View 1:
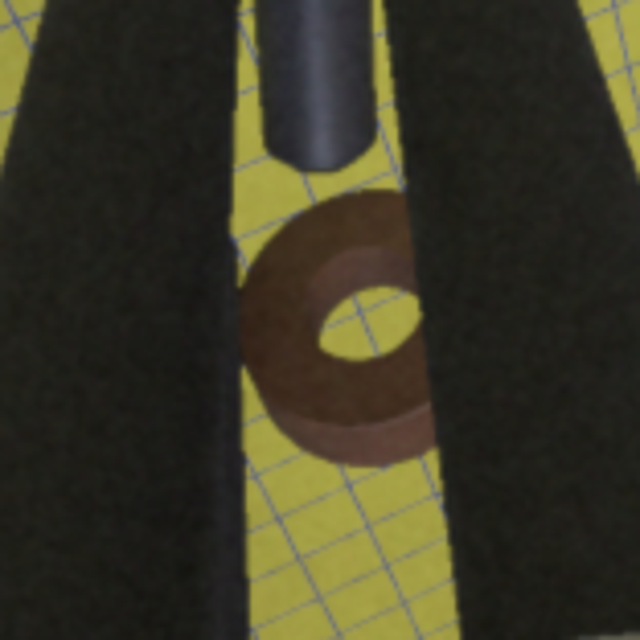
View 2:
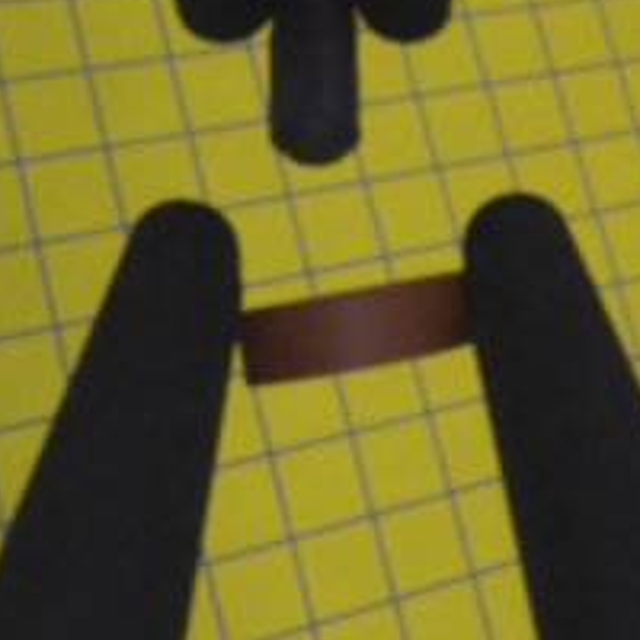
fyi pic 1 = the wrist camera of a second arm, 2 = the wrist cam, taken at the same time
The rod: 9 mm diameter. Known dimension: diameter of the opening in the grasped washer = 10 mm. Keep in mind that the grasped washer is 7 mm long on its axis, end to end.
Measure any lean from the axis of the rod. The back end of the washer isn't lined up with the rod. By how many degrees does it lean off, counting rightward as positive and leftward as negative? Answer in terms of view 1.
+9°
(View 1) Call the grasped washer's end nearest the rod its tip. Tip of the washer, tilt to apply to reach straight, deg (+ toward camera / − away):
-23°
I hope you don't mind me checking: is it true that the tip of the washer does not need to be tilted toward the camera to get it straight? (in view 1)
Yes
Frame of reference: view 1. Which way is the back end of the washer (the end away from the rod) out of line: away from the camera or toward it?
Away from the camera
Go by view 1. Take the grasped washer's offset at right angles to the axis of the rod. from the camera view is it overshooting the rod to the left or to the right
to the right
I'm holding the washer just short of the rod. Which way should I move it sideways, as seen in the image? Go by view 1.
Left.
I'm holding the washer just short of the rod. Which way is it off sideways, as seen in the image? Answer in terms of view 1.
Right.
